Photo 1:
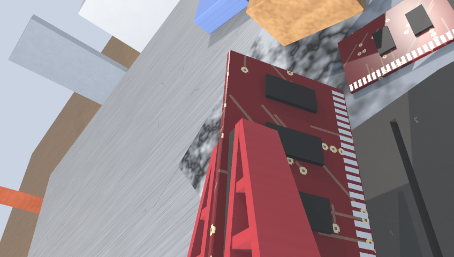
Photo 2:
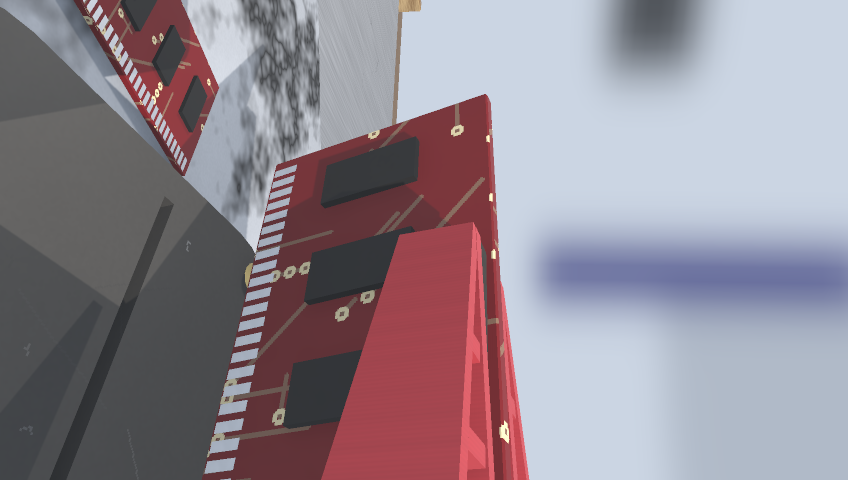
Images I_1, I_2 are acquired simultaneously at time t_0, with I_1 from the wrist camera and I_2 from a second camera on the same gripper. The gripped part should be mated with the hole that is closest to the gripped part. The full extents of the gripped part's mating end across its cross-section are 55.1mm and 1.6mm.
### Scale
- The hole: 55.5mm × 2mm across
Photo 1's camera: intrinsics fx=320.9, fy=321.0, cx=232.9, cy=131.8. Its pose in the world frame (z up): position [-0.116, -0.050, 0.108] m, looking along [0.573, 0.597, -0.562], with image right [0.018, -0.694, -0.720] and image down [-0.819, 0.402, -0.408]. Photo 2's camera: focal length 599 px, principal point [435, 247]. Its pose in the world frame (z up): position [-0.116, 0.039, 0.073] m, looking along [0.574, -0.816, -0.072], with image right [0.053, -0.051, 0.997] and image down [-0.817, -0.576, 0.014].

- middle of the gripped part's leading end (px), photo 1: [360, 188]
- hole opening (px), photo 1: [424, 215]
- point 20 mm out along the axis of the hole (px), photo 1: [359, 198]
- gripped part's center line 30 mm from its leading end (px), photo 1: [229, 154]
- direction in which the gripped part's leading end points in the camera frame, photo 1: [0.92, 0.26, 0.28]
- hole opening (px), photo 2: [100, 373]
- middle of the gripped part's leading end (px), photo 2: [238, 342]
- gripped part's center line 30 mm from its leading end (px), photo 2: [479, 289]
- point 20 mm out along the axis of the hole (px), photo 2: [235, 357]
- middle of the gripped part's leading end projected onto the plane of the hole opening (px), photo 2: [109, 358]
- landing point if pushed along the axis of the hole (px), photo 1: [423, 206]

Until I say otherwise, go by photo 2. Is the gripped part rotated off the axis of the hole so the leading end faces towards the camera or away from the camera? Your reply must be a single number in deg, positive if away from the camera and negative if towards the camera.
3

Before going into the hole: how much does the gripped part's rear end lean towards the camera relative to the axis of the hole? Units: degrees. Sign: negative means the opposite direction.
3

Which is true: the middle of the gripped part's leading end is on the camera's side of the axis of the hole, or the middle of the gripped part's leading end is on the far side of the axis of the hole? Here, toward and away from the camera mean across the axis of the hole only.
far side

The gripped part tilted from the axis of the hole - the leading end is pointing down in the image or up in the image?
down

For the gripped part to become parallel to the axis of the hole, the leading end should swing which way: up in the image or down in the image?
up

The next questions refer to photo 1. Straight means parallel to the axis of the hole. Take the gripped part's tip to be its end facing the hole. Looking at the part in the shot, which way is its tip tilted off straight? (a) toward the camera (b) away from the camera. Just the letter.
a

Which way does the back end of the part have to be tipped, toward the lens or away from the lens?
Toward the lens
